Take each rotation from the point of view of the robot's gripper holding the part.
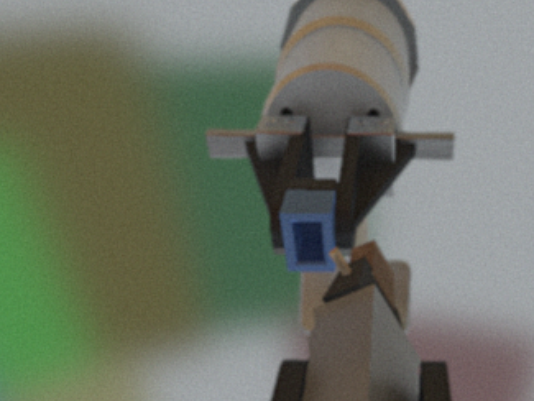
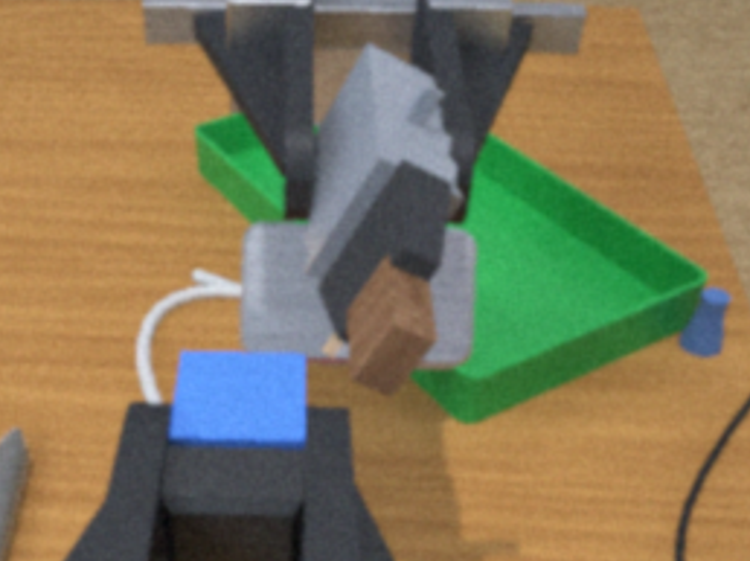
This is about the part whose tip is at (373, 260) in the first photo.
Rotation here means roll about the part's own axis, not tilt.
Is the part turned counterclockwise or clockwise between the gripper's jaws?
Counterclockwise
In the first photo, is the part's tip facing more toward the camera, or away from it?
Away
